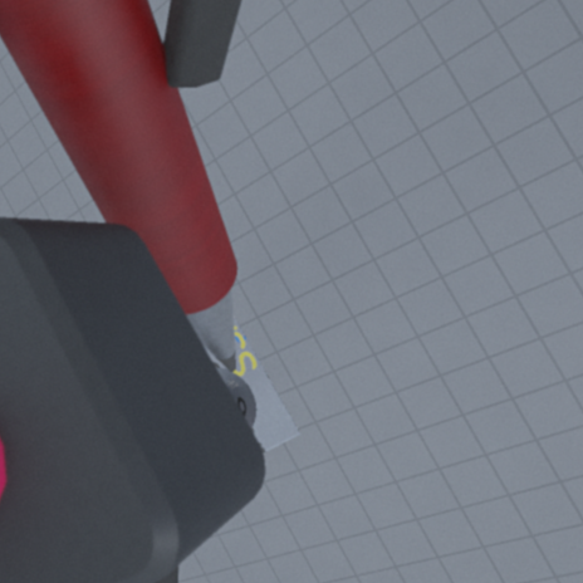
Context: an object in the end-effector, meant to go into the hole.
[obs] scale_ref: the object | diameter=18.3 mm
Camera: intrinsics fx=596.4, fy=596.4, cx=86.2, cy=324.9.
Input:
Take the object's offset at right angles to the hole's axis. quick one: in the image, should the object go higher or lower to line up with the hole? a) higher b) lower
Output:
b
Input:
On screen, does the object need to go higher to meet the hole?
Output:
No
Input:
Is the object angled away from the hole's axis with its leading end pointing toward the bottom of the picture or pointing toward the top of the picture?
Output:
down
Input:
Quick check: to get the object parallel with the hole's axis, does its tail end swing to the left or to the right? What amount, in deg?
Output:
right, 31°
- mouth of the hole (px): [219, 405]
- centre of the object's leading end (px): [232, 368]
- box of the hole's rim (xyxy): [181, 367, 256, 444]
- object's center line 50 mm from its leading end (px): [174, 239]
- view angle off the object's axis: 30°
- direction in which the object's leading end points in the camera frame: [0.39, 0.52, 0.76]
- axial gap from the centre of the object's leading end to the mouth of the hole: 8.5 mm
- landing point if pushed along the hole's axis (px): [220, 377]
